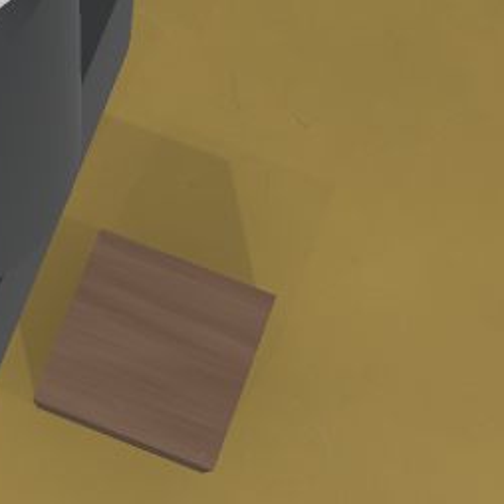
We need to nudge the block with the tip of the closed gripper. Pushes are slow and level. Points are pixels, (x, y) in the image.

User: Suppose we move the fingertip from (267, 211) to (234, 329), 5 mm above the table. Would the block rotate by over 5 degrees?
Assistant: Yes.
